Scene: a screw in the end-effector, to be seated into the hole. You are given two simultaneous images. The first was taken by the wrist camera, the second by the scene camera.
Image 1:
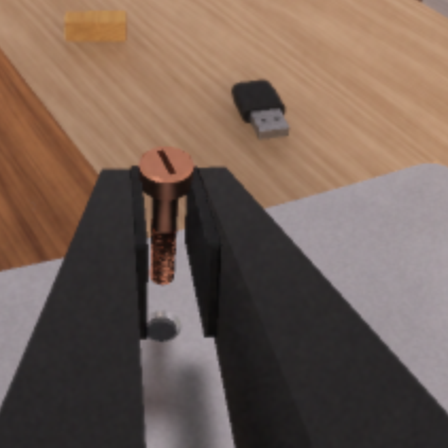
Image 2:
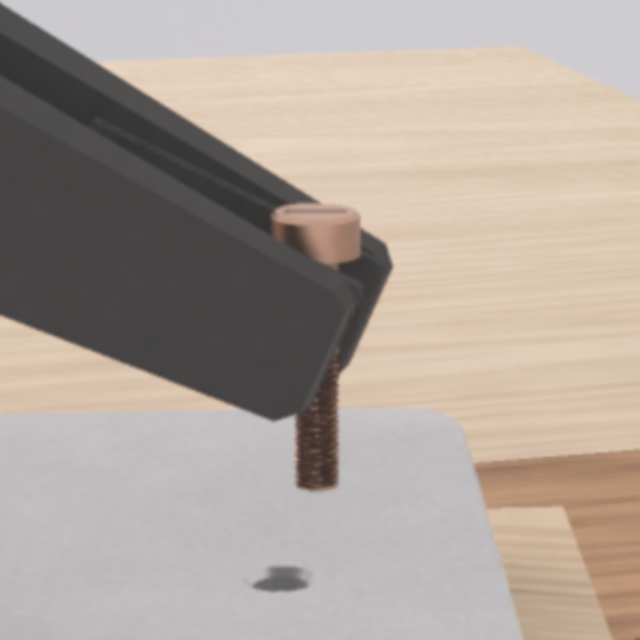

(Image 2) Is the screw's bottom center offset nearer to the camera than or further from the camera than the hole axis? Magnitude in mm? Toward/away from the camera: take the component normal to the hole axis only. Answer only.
0.9 mm nearer

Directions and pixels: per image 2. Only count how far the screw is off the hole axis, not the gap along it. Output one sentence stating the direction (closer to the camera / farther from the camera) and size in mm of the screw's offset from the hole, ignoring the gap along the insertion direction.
The screw is 0.9 mm closer to the camera.

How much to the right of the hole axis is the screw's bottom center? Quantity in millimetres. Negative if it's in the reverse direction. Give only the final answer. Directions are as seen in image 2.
3.2
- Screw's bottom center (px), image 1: [162, 276]
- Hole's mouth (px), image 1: [161, 326]
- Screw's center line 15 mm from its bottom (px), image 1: [164, 210]
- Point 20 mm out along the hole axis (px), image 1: [165, 245]
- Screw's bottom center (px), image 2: [316, 485]
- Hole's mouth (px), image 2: [280, 578]
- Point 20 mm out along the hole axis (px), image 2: [278, 360]
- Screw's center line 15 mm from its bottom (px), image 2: [316, 318]
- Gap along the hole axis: 9.0 mm
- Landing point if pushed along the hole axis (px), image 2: [317, 581]
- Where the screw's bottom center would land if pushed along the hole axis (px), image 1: [160, 310]

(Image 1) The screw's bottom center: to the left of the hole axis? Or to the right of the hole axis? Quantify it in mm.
0.3 mm left

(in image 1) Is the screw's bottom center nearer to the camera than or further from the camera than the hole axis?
Further

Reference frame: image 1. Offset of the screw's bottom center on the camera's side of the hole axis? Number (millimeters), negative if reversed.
-3.4
